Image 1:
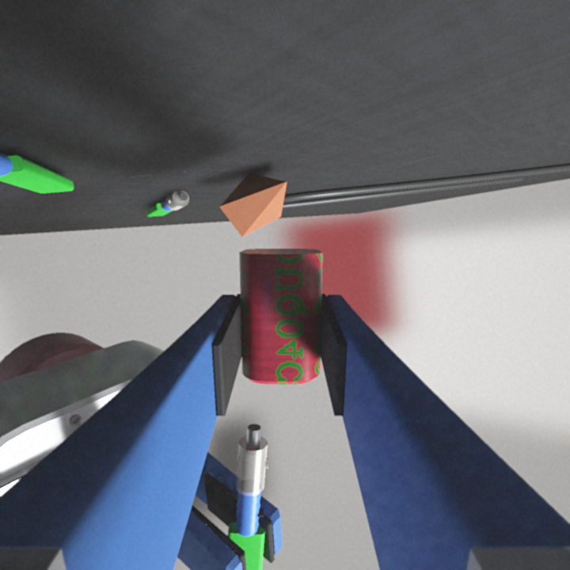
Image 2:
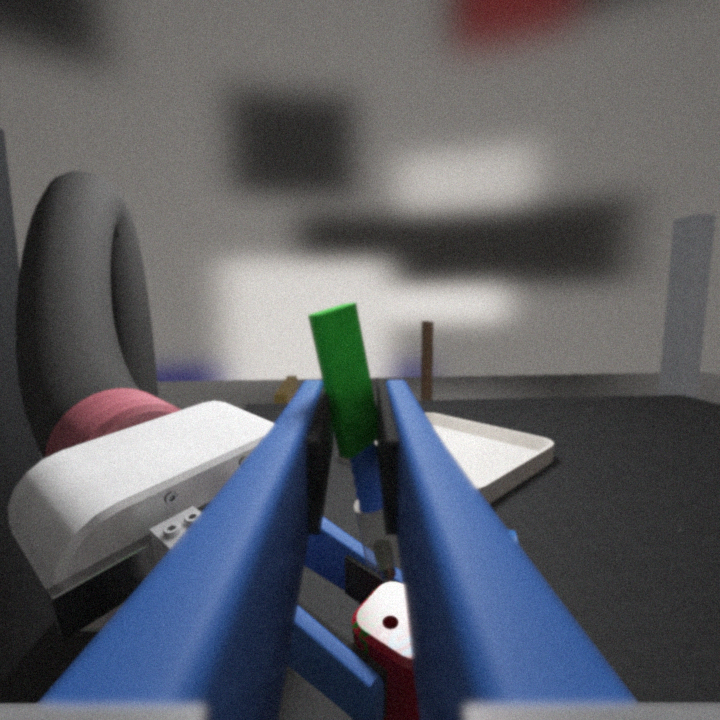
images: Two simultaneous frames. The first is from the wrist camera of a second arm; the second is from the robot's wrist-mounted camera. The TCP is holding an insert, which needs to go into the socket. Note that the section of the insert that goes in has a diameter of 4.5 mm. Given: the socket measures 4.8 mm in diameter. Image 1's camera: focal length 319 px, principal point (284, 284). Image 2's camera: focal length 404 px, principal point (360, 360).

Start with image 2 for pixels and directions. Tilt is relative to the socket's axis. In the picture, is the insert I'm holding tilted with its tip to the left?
No

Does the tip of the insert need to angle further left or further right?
Further left

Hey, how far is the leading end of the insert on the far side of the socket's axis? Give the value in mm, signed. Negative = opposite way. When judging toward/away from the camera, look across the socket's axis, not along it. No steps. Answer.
-7.0

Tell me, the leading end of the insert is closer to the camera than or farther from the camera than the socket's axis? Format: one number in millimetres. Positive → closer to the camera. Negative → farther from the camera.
7.0
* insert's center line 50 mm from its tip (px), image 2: (348, 385)
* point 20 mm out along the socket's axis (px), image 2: (386, 561)
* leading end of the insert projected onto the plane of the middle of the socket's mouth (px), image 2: (392, 645)
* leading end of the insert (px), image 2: (387, 573)
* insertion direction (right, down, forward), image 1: [0.00, -0.99, -0.16]
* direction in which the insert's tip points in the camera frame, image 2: [0.19, 0.95, 0.24]

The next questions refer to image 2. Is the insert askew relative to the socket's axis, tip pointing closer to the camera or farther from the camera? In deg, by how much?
farther, 0.6°
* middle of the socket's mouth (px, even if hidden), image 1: (269, 368)
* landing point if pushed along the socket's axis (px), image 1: (253, 362)
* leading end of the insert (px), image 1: (254, 427)
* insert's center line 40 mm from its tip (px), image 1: (245, 541)
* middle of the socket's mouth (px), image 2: (390, 622)
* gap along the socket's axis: 22.2 mm
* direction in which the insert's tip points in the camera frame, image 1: [0.08, -0.99, -0.08]
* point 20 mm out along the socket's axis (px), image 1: (270, 429)

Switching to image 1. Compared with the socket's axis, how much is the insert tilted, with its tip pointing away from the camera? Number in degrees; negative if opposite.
4.6

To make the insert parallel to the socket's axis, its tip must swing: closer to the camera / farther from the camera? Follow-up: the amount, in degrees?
closer, 4.6°
